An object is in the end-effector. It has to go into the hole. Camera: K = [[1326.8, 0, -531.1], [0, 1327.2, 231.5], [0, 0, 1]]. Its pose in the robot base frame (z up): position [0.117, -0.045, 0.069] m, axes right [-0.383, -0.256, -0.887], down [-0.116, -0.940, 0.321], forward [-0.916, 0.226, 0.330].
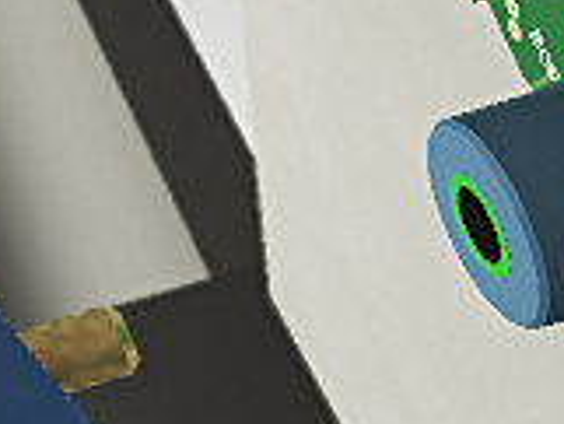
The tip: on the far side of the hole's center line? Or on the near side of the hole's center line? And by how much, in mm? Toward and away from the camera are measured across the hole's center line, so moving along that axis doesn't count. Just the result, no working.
Near side, 0.5 mm
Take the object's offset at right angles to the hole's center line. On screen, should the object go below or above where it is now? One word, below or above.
above
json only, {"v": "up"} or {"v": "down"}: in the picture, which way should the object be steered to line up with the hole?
{"v": "up"}
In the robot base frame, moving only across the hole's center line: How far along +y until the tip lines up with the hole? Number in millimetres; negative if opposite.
+0.8
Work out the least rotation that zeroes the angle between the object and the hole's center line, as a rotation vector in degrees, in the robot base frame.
[-2, 1, 0]
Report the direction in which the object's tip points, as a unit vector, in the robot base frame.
[0.02, 0.03, -1.00]
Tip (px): (128, 335)
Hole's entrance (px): (479, 225)
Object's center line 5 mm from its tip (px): (60, 356)
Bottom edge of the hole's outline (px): (497, 264)
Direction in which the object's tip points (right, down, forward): [0.87, -0.35, -0.34]
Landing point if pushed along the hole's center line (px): (486, 234)
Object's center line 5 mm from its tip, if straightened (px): (59, 354)
